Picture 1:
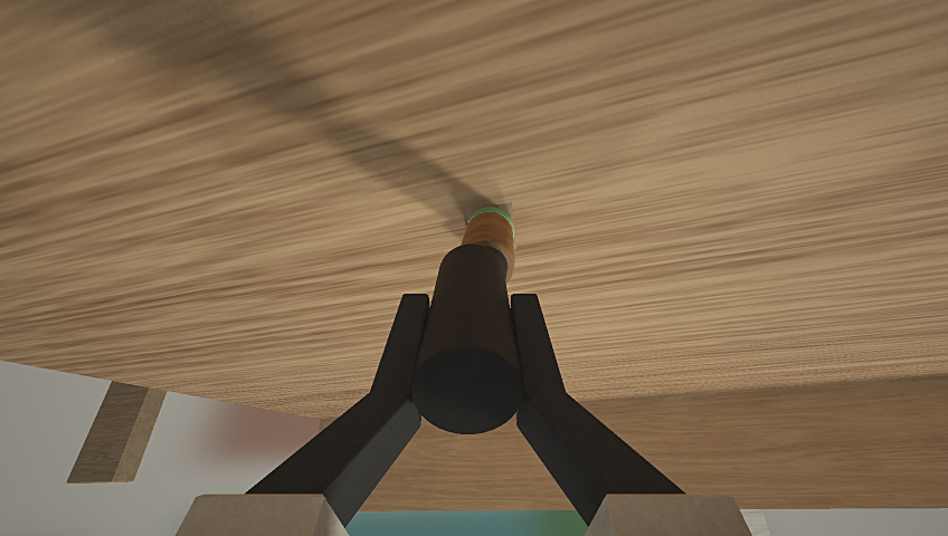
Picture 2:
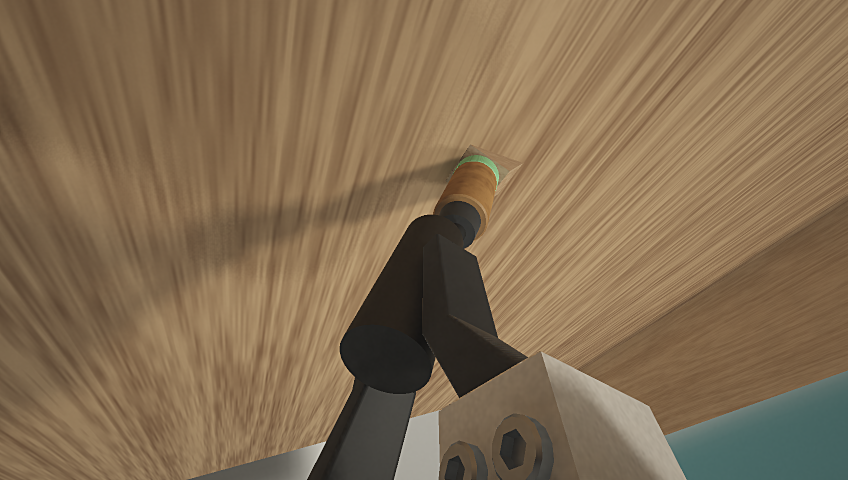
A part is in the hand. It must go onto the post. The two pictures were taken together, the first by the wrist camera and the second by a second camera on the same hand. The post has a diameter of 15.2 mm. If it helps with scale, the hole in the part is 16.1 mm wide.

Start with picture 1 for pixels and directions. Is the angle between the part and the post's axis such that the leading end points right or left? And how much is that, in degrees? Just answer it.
Left, 4.0 deg
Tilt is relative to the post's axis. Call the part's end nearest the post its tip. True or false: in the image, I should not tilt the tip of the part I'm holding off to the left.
True
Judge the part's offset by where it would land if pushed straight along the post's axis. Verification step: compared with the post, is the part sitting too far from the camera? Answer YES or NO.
NO
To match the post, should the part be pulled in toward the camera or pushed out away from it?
Pushed out
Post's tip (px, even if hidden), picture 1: (482, 286)
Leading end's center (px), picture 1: (471, 274)
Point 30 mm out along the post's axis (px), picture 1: (475, 346)
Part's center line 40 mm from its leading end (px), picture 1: (468, 360)
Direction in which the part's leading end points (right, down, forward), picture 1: [0.00, -0.38, 0.92]
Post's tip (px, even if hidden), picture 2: (451, 242)
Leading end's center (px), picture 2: (434, 240)
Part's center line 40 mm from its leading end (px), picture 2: (397, 329)
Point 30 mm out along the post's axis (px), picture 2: (426, 306)
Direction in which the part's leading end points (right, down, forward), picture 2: [0.22, -0.47, 0.86]
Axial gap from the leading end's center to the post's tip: 0.8 mm
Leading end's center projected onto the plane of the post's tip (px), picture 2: (434, 239)
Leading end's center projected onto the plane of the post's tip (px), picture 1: (471, 273)
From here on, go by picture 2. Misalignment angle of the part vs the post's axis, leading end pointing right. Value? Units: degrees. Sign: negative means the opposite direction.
-1.6
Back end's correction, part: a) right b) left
b
